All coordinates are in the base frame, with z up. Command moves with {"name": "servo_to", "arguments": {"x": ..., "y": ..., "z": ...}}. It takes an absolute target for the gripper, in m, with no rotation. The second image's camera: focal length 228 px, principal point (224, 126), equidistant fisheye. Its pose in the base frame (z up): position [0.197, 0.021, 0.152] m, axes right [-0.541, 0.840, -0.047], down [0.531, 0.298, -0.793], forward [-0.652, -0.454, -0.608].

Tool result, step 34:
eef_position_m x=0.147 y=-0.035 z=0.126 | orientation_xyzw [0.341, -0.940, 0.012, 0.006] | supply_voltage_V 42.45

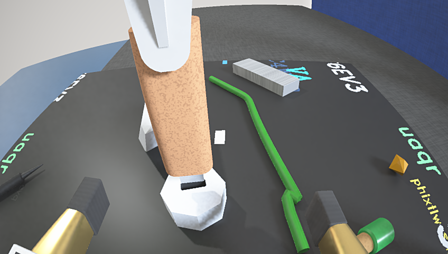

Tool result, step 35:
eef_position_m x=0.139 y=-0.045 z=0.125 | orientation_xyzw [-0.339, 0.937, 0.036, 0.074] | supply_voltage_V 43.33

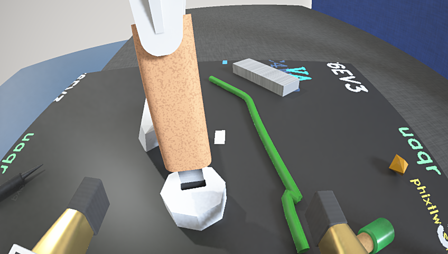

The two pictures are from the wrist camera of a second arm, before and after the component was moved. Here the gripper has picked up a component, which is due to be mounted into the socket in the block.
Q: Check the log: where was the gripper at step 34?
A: x=0.147 y=-0.035 z=0.126
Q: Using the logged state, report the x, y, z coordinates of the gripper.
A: x=0.139 y=-0.045 z=0.125
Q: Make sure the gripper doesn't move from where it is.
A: {"name": "servo_to", "arguments": {"x": 0.139, "y": -0.045, "z": 0.125}}
